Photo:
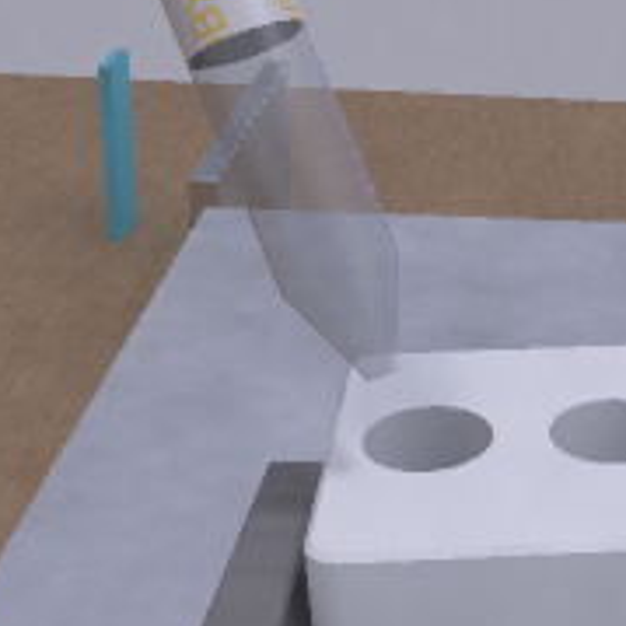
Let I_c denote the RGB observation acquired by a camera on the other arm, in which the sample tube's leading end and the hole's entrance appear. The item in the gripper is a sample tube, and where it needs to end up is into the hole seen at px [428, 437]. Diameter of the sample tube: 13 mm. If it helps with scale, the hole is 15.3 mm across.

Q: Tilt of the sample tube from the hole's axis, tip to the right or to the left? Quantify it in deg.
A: Right, 18.2 degrees
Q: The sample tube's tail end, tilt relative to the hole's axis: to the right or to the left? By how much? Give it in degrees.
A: Left, 18.2 degrees
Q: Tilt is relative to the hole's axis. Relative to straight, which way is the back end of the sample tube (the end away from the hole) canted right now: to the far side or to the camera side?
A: Far side
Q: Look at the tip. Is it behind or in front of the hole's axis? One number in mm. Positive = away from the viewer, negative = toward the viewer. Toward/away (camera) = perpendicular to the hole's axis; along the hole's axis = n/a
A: -9.1
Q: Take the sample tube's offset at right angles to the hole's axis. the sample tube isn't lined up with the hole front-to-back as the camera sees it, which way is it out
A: forward, toward the camera
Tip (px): (382, 375)
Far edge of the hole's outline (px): (425, 406)
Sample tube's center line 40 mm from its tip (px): (240, 28)
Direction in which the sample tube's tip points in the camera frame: [0.38, 0.92, 0.00]
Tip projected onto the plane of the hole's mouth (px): (390, 482)
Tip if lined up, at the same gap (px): (421, 335)
